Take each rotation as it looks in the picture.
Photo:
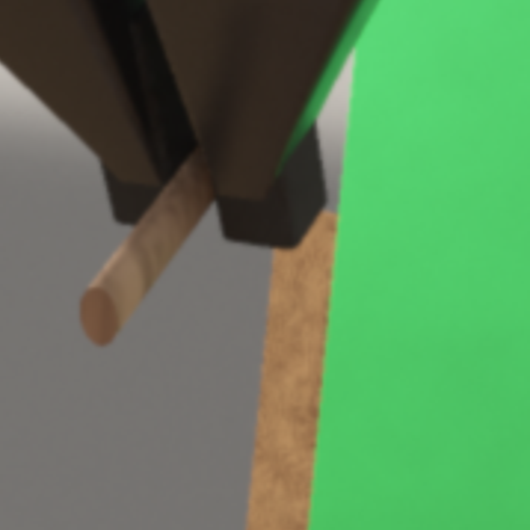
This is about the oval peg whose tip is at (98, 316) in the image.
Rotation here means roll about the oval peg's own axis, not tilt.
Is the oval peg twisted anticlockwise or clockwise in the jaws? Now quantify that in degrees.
15.9° clockwise
